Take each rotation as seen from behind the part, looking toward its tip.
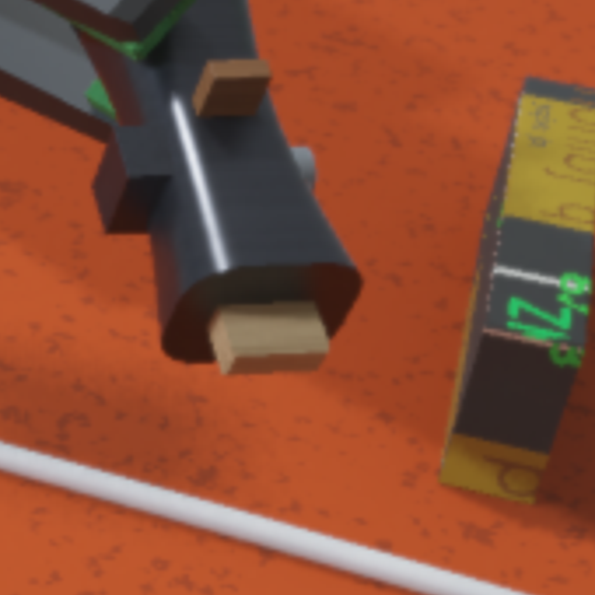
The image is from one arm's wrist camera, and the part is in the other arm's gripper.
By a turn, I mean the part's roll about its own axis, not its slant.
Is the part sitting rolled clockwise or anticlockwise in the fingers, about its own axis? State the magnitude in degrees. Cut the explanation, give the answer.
anticlockwise, 32°
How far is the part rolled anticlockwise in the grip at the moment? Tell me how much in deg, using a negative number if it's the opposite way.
32
